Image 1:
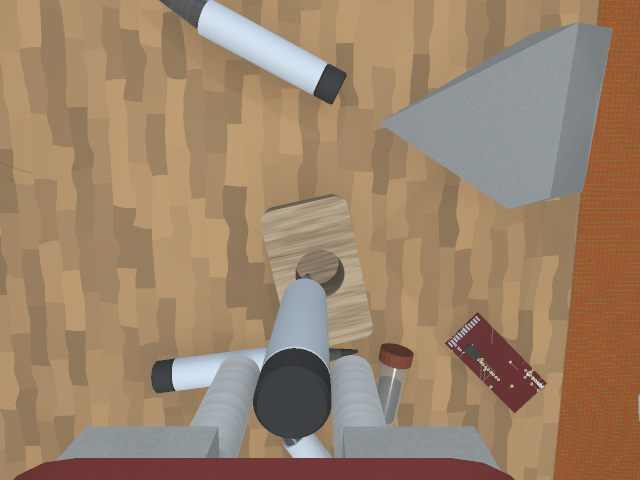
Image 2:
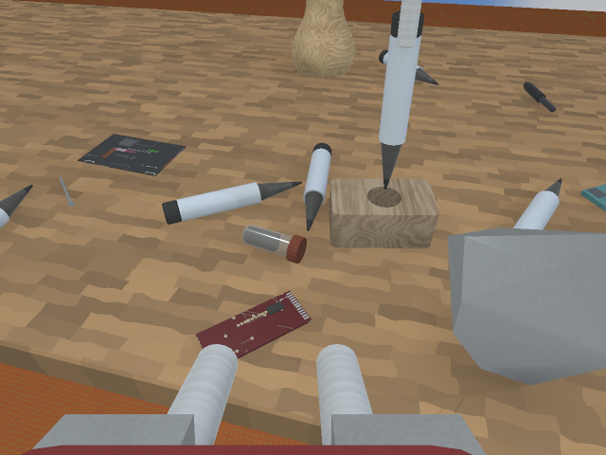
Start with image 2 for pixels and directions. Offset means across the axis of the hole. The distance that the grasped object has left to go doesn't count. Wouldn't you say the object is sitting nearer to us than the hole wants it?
No
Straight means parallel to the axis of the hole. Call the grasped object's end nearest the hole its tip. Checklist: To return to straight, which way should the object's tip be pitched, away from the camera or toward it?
The tip should be pitched 3° away from the camera.
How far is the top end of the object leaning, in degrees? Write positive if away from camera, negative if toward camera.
+3°
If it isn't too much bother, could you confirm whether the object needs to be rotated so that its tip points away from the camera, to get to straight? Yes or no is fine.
Yes
